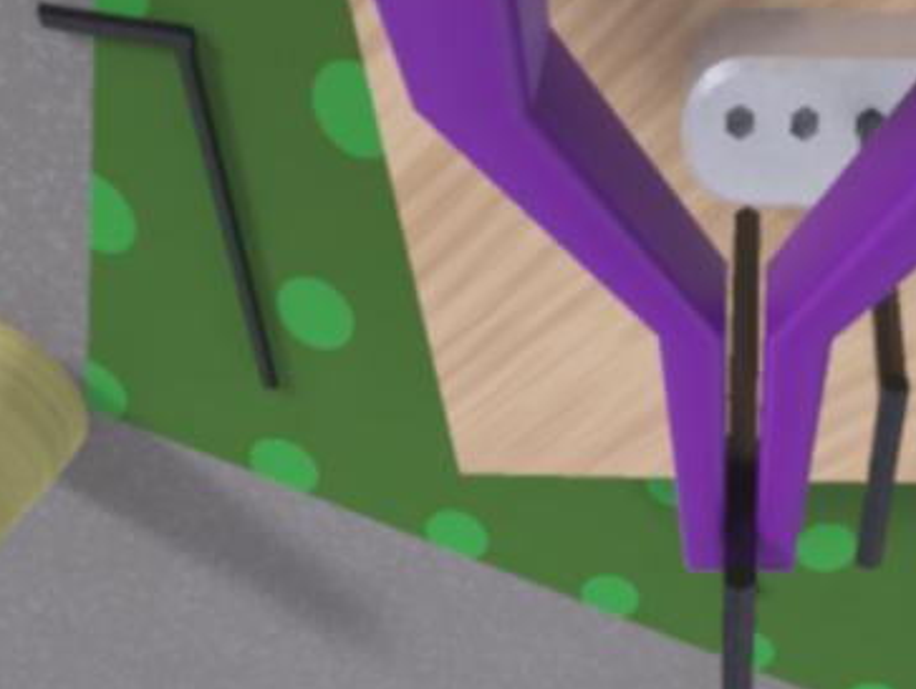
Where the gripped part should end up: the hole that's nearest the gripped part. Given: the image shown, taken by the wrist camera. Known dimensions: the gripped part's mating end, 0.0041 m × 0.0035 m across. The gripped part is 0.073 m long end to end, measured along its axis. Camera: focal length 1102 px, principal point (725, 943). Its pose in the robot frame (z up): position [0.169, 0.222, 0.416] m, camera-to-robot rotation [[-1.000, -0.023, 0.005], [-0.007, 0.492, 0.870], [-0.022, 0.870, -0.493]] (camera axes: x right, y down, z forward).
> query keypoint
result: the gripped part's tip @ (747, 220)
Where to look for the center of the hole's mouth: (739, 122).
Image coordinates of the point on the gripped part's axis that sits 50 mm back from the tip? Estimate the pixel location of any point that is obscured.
(742, 462)
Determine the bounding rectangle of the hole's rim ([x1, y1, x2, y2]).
[725, 104, 754, 140]
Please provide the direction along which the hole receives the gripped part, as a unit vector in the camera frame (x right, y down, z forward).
[0.02, -0.87, 0.49]
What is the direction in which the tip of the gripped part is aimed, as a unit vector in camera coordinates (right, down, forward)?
[0.02, -0.87, 0.49]
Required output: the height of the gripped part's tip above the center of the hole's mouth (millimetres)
30.3 mm
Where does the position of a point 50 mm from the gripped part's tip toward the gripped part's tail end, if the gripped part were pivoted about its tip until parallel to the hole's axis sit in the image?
(741, 461)
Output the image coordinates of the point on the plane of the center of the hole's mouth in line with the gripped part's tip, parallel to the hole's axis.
(749, 108)
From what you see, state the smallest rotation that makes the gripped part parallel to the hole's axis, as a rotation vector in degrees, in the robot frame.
[0, 0, 0]
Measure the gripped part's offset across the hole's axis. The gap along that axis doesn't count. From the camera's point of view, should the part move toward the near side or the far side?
Toward the far side.
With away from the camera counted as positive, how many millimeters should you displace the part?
1.9 mm
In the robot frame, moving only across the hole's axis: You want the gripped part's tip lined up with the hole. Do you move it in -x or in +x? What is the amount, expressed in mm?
+x, 1.5 mm
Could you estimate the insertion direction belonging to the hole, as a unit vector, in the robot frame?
[0.00, 0.00, -1.00]
